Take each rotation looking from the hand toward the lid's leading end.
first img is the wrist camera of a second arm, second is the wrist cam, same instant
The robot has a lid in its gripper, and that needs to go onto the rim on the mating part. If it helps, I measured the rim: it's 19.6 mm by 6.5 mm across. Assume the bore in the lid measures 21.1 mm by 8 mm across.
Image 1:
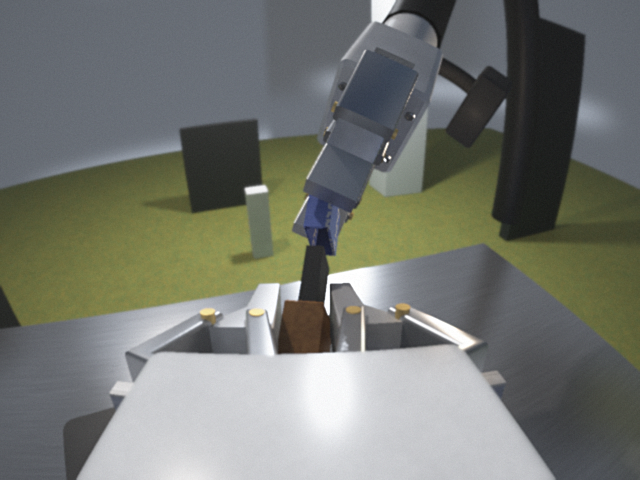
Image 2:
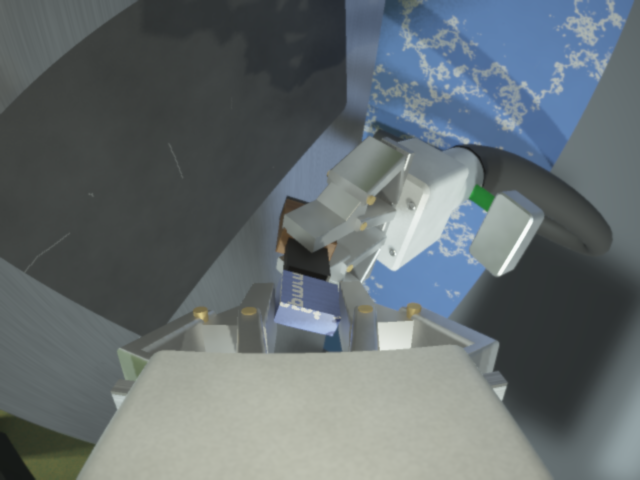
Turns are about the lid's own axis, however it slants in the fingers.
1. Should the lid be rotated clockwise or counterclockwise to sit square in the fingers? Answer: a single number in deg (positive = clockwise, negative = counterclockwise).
-20
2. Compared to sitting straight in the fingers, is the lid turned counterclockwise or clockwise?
clockwise
